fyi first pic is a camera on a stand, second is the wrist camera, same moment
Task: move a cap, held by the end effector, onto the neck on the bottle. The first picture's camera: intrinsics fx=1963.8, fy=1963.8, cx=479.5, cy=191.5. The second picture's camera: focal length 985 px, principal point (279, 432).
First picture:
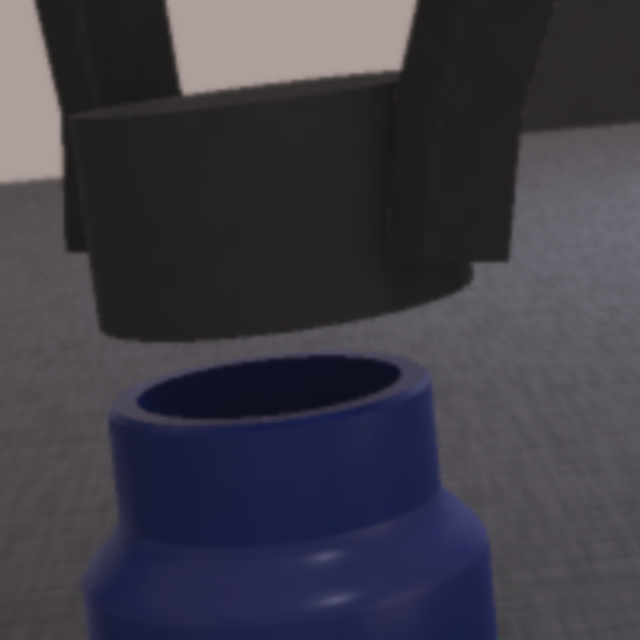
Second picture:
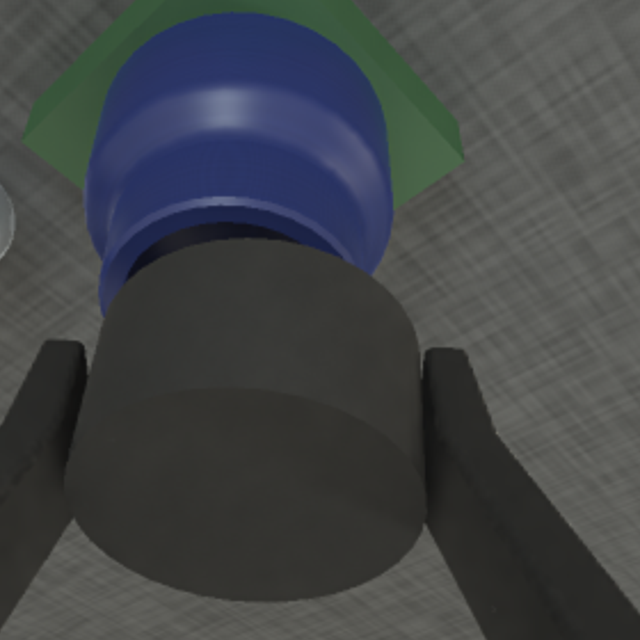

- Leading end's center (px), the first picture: (288, 301)
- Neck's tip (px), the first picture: (270, 385)
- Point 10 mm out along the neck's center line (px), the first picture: (263, 320)
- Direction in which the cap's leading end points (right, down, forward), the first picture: [0.12, 0.99, 0.11]
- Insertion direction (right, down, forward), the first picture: [0.08, 0.99, 0.13]
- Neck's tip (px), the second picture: (231, 310)
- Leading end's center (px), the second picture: (259, 363)
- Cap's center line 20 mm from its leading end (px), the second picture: (250, 453)
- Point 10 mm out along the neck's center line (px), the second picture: (229, 349)
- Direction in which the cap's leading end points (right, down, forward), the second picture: [0.06, -0.76, 0.64]
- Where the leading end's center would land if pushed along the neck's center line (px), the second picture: (261, 312)
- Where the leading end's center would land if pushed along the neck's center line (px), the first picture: (296, 388)
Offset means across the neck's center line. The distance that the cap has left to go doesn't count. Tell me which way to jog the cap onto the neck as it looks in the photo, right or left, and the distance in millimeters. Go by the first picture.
Left, 3.9 millimeters
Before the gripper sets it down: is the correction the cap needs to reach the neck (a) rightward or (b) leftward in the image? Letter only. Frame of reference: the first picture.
b
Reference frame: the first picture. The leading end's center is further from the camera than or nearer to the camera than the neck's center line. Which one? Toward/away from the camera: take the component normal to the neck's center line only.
Nearer
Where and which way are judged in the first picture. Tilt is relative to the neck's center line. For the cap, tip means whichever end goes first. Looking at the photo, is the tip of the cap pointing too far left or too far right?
It's pointing too far right.
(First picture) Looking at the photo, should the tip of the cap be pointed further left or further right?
It should be pointed further left.
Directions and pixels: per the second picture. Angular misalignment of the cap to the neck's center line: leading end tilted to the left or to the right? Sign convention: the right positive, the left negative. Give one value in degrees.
2
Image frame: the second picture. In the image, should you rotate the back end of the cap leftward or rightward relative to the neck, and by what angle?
Rightward, 2°
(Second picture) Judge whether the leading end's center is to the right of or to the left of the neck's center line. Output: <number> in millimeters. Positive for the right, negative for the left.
5.5
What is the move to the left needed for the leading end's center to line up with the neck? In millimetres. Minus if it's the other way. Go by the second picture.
5.5
